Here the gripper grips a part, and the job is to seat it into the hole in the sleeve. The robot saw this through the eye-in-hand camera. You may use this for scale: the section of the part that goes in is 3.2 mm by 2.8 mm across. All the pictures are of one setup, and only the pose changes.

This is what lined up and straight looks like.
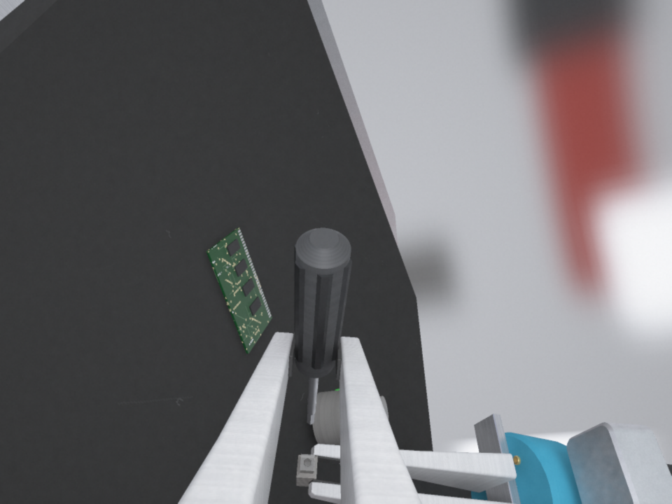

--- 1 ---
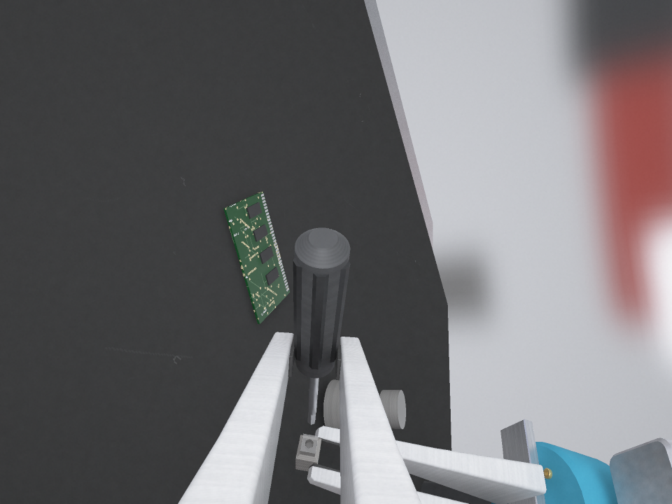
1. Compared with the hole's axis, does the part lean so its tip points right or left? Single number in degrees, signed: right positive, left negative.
0
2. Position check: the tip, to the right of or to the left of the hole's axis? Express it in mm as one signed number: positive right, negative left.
0.2
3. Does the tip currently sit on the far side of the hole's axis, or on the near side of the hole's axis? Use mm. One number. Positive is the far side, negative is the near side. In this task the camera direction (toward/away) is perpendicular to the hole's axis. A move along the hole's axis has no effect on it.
0.1

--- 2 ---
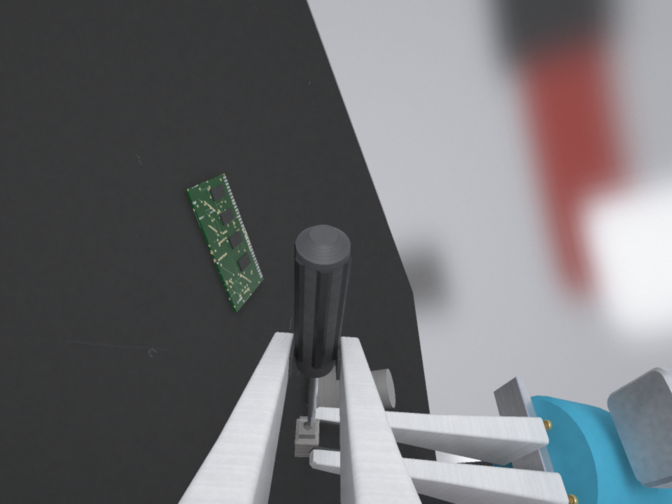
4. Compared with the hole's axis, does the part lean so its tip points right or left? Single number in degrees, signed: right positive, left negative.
0
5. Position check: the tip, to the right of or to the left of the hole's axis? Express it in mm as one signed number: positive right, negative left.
1.2
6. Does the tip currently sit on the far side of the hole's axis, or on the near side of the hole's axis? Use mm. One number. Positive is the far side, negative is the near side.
-2.1

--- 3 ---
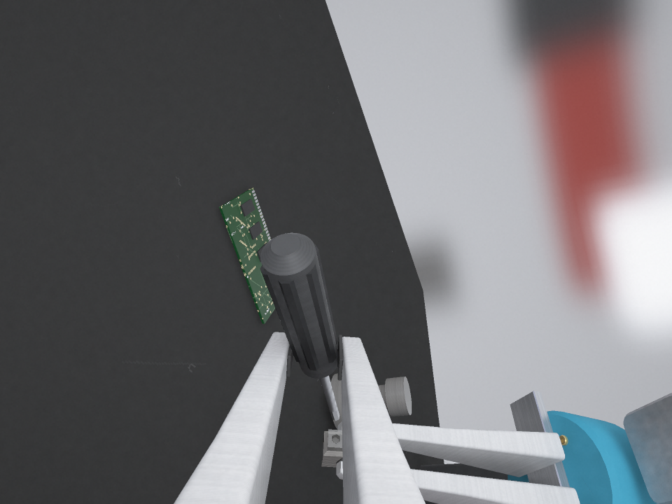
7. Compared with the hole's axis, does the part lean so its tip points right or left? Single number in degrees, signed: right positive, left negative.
10
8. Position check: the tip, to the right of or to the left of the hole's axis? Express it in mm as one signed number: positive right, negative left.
-1.7
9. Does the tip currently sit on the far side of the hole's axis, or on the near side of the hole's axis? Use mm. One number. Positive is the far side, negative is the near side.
1.1

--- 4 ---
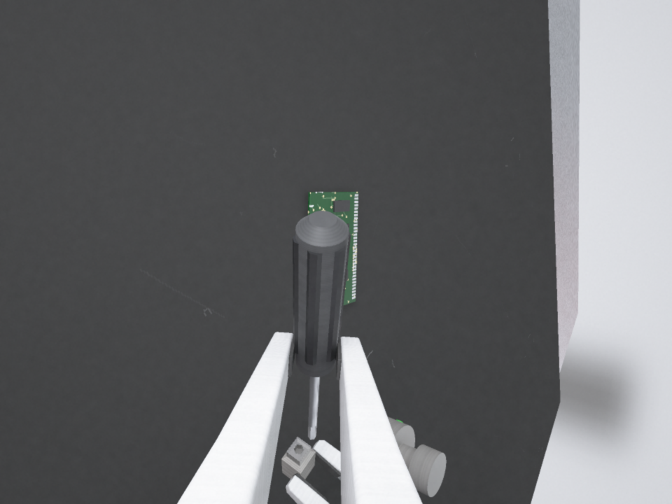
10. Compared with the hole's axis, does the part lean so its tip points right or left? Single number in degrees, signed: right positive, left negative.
0
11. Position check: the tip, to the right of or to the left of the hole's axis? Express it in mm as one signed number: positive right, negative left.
5.0
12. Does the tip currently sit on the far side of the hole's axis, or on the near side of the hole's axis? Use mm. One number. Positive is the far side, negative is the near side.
0.7

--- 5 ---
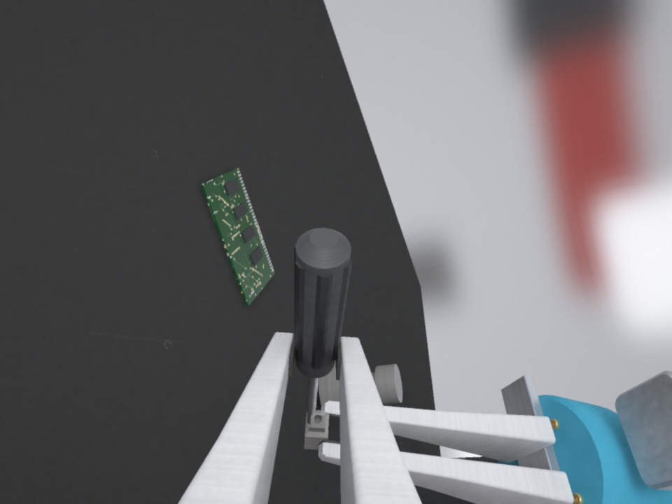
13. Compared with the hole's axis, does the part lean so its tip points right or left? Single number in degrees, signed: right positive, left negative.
0
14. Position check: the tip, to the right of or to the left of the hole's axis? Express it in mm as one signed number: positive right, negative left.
-2.8
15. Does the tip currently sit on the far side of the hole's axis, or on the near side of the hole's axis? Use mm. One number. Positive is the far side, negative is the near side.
-4.4
